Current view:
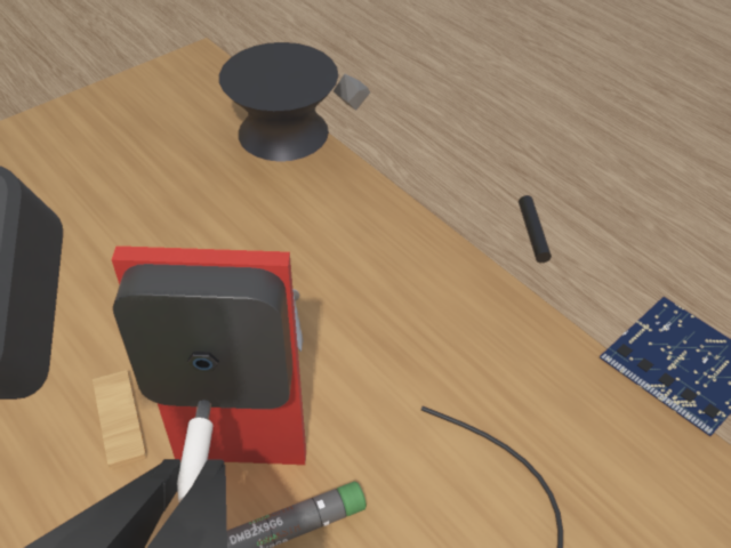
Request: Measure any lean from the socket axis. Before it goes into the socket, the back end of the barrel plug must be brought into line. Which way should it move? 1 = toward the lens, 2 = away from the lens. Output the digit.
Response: 2
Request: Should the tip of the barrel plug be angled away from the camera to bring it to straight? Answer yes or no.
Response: no
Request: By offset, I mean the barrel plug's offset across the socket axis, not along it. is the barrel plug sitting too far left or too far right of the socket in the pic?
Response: too far right
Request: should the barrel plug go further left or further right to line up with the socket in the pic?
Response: further left
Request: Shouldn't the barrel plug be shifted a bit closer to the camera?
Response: Yes
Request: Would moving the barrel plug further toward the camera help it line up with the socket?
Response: Yes
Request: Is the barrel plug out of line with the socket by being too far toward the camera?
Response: No
